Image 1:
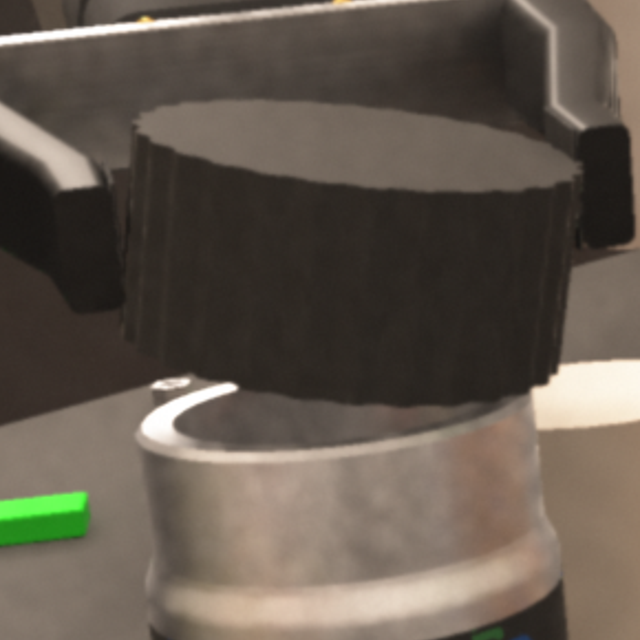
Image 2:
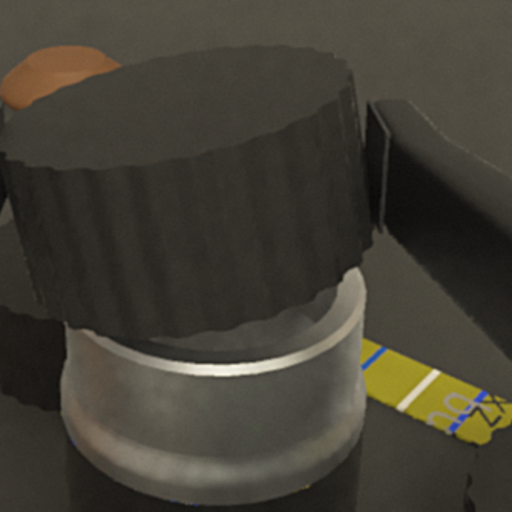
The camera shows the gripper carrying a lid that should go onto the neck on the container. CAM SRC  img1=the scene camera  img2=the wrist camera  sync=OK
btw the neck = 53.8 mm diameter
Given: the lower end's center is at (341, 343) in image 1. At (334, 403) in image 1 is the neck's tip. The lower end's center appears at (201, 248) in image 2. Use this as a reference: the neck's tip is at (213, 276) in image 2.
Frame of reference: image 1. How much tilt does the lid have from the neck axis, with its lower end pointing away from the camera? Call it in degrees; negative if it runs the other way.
+4

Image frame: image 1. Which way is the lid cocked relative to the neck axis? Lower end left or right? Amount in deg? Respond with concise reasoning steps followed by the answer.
Lower end at (341, 343)
20 mm back along its center line: (354, 198)
If it were straight, that would be at (324, 196)
The difference has a component of 29.7 px right
At about 7.53 px/mm, that's 29.7 / 7.53 = 3.9 mm
Its back end leans asin(3.9 / 20) = 11° that way, so its lower end points left
So: Left, 11 deg

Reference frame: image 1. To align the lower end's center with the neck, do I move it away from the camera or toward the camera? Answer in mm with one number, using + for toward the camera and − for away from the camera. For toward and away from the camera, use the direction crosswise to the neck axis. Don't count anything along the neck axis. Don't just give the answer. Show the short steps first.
Image 1: lower end at (341, 343), neck at (334, 403)
Image 2: lower end at (201, 248), neck at (213, 276)
Let g be the gap along the axis, d the offset away from image 1's camera, and s the offset to the right in image 1
s ≈ 1.9 mm
In image 1 it looks 8.0 mm out along the axis: 0.98 g + 0.21 d = 8.0
In image 2 it looks 4.8 mm out along the axis: 0.85 g - 0.53 d + 0.05 s = 4.8
Solving: g = 7.5 mm, d = 3.1 mm
So: +3.1
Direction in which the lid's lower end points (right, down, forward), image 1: [-0.11, 0.94, 0.32]
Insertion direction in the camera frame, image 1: [0.09, 0.96, 0.27]
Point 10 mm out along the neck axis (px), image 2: (214, 227)
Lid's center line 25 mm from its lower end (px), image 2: (173, 112)
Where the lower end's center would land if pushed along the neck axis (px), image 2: (201, 284)
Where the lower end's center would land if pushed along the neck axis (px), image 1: (347, 397)

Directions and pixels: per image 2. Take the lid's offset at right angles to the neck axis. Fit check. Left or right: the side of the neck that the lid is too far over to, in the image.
Left
